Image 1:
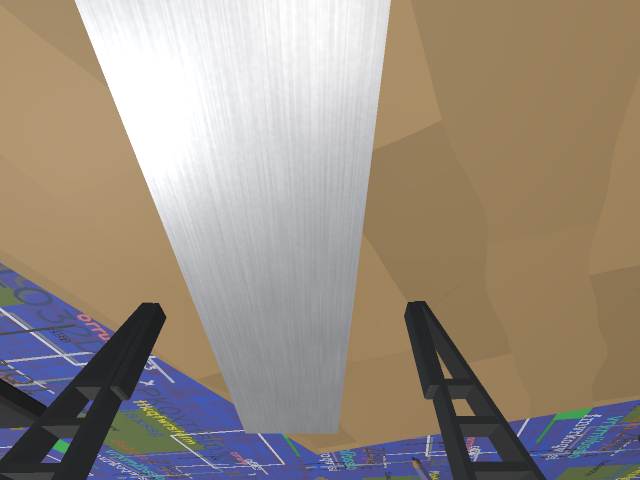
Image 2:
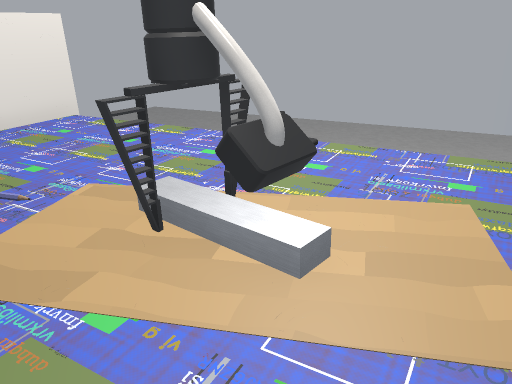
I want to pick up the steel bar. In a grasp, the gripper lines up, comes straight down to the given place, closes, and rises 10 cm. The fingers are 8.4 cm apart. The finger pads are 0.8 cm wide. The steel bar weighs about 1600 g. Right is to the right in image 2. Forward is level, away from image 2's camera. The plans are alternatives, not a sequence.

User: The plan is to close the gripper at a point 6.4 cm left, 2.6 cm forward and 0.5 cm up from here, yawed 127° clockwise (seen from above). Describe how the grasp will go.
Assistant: It slips out as the fingers close.

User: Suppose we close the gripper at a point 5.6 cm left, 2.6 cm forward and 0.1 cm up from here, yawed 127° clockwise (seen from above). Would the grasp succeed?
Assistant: No

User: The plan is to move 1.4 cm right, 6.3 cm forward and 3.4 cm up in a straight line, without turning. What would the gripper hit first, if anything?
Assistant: The steel bar
